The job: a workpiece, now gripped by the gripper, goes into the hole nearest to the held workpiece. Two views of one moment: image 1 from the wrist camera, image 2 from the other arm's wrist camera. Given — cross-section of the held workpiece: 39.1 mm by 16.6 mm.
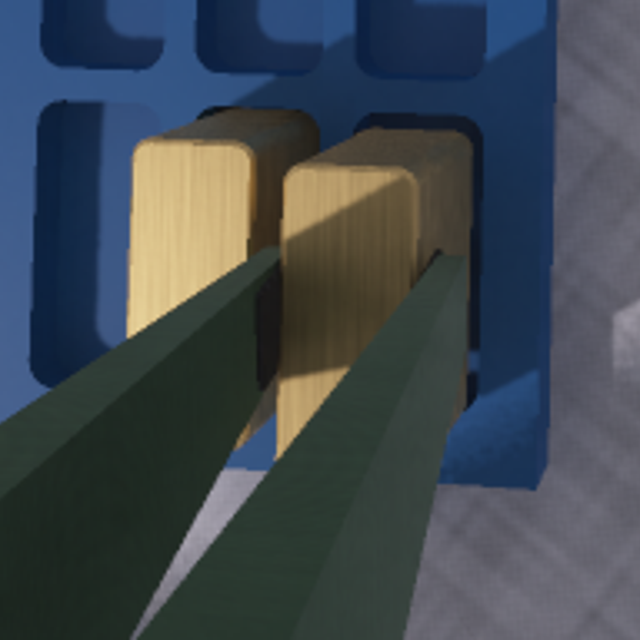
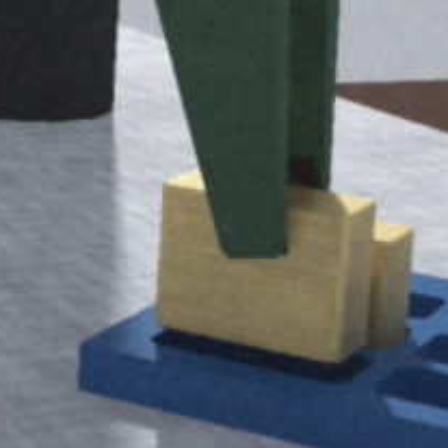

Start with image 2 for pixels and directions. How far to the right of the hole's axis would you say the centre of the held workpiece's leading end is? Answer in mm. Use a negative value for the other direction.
-0.6
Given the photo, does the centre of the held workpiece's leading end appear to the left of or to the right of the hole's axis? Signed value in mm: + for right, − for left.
-0.6
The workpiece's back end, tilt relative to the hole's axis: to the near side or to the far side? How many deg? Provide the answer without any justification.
0°
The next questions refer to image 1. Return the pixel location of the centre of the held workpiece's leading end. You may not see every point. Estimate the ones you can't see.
(411, 271)
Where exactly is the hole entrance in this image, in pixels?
(414, 262)
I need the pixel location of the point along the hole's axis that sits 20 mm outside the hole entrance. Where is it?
(371, 301)
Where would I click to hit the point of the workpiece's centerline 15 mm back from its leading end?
(379, 301)
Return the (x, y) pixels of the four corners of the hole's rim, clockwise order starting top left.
(352, 111), (484, 116), (477, 416), (345, 407)
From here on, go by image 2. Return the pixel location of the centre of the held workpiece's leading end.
(258, 334)
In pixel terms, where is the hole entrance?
(260, 349)
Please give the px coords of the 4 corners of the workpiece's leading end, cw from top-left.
(153, 325), (188, 306), (365, 343), (336, 365)
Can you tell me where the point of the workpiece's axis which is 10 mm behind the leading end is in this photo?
(262, 284)
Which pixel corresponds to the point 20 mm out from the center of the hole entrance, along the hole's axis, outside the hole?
(268, 249)
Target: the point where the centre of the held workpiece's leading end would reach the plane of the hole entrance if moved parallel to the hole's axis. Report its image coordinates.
(257, 350)
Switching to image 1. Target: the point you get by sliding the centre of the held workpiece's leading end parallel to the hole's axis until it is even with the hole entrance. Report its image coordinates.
(417, 265)
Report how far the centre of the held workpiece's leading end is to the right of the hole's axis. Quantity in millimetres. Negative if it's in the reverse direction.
+0.5
